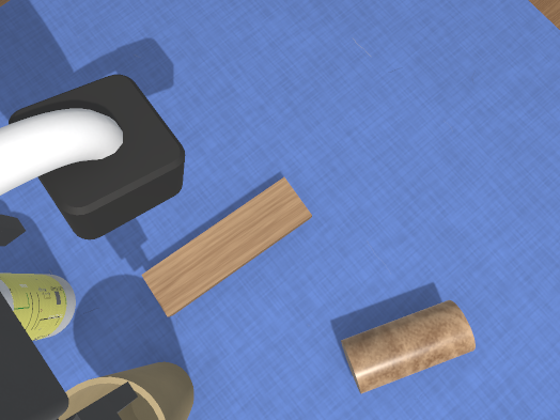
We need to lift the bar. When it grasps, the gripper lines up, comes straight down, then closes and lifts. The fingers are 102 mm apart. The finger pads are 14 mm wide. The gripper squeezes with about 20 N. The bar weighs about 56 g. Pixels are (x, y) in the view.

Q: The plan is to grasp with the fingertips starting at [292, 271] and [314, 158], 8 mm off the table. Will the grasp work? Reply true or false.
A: false
